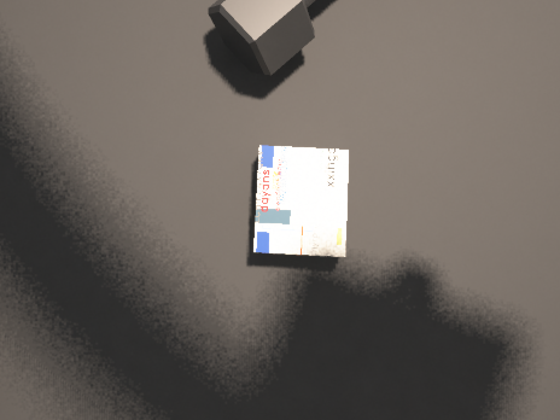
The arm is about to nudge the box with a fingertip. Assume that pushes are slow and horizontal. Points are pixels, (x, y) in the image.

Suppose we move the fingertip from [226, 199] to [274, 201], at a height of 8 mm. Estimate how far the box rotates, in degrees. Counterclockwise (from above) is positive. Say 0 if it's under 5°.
0
